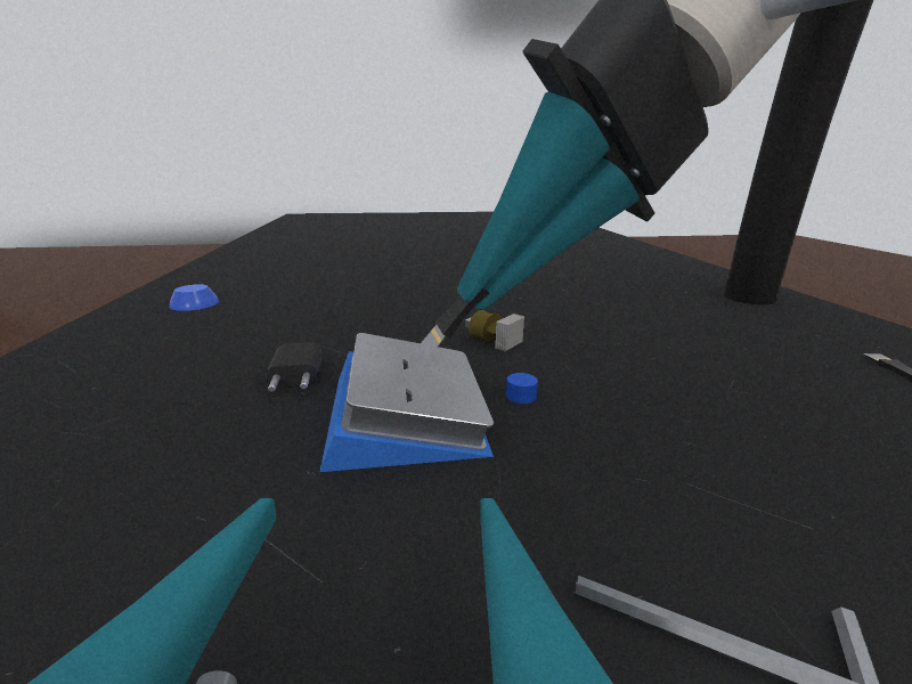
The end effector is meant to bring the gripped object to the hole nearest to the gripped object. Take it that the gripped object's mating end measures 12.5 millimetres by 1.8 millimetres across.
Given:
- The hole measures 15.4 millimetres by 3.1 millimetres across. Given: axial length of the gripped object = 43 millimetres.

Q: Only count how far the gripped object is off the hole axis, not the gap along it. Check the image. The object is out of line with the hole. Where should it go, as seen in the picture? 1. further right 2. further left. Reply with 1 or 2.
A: 2
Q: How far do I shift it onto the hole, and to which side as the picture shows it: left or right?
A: 2 mm to the left
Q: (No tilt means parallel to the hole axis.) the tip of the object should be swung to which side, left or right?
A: right
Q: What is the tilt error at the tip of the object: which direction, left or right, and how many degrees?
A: Left, 25°
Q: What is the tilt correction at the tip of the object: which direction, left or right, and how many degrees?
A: Right, 25°
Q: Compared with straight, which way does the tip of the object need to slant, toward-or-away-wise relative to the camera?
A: Away from the camera
